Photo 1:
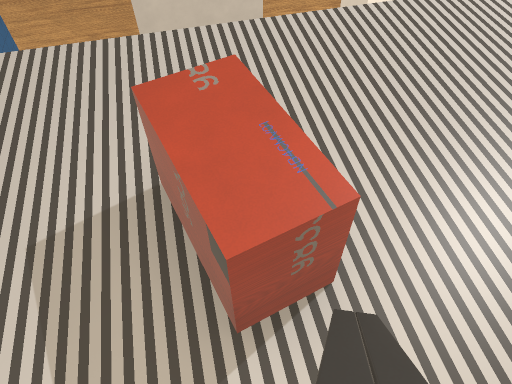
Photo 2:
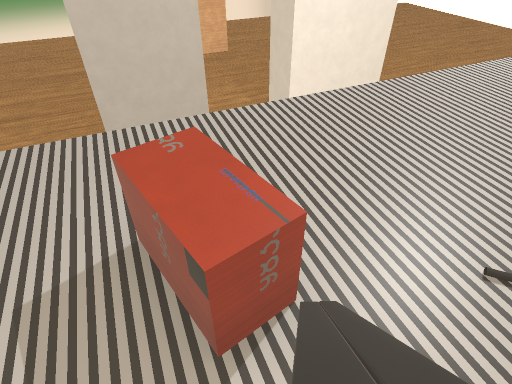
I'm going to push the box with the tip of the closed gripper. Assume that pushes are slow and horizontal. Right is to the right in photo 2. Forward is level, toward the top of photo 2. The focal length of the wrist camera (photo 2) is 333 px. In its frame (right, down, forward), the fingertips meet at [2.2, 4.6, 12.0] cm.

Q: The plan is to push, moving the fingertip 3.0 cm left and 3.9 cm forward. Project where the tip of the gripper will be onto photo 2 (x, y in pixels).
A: [238, 239]

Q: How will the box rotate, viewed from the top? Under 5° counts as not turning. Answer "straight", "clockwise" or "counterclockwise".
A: straight

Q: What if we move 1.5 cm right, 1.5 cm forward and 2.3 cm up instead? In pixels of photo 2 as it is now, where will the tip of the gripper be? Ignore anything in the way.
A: [362, 244]

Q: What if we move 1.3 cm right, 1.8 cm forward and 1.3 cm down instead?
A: [337, 296]

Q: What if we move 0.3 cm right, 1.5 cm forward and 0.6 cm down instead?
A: [317, 293]

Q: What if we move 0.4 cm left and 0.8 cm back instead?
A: [309, 343]

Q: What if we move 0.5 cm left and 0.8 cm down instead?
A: [301, 331]

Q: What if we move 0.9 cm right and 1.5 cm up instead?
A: [349, 297]

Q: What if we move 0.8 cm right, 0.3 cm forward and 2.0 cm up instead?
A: [345, 279]
